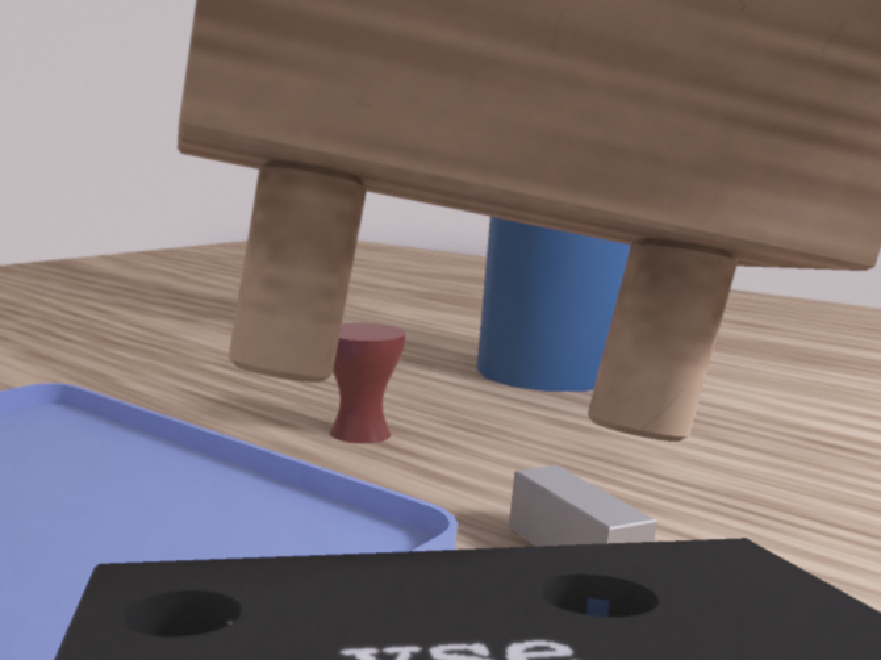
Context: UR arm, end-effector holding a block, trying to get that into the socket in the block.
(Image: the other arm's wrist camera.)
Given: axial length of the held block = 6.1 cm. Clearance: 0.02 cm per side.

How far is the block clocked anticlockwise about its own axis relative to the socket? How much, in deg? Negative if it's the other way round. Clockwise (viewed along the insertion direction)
4
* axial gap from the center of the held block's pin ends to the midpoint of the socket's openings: 1.3 cm
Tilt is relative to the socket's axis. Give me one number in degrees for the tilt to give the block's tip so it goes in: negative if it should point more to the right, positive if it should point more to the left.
-11°
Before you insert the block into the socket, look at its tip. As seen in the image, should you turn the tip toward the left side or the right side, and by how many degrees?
The right side, 11 degrees
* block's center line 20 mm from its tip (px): x=518, y=156
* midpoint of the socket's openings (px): x=392, y=603
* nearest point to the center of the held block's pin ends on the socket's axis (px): x=394, y=429
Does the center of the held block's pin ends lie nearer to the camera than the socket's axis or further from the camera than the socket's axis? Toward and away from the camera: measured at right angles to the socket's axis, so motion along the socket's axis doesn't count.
further
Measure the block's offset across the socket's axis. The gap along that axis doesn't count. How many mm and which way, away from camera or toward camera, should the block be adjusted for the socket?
12 mm toward the camera.
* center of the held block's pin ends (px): x=463, y=403
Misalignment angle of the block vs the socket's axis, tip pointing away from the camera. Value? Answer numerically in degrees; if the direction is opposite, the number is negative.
-3
